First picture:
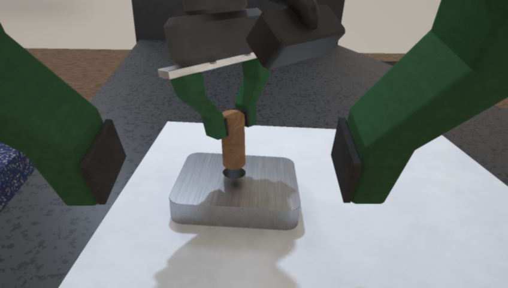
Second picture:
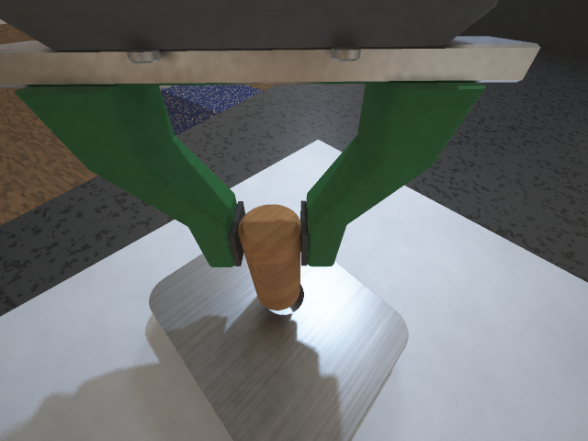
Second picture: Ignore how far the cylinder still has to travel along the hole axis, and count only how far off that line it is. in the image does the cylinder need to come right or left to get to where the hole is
right
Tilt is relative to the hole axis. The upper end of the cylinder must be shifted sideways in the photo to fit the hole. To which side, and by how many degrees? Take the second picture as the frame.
Right, 4°
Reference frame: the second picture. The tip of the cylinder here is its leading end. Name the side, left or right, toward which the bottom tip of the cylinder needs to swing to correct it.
left
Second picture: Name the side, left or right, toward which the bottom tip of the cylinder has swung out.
right
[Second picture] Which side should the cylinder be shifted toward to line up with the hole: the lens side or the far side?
the far side
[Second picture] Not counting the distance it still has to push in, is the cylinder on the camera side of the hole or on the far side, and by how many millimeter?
On the camera side, 3.1 mm.
